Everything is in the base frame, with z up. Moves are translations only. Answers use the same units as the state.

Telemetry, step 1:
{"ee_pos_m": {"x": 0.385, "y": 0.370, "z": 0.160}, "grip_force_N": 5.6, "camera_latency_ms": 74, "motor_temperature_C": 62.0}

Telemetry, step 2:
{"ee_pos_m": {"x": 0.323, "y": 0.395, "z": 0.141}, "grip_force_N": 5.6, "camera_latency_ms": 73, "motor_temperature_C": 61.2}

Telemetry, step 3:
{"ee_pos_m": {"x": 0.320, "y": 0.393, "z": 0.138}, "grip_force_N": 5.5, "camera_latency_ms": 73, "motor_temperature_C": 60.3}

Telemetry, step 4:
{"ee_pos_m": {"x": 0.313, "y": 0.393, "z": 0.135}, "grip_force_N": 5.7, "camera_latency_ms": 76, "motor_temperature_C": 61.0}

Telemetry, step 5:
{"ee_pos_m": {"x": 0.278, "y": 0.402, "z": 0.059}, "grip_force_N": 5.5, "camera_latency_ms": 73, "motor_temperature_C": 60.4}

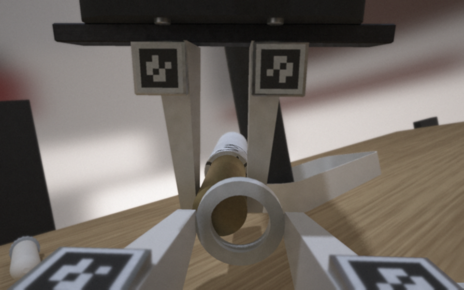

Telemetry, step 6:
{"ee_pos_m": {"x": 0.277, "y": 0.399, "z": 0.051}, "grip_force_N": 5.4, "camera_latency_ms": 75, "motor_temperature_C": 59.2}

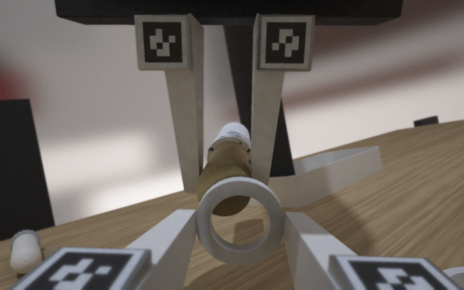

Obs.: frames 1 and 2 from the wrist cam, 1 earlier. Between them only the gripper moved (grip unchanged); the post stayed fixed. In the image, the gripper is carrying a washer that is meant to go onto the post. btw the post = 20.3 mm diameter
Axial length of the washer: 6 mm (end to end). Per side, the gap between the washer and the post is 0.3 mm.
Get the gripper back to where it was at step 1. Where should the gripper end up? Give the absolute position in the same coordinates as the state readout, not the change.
{"x": 0.385, "y": 0.370, "z": 0.160}
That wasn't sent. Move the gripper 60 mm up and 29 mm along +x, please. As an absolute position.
{"x": 0.306, "y": 0.399, "z": 0.111}
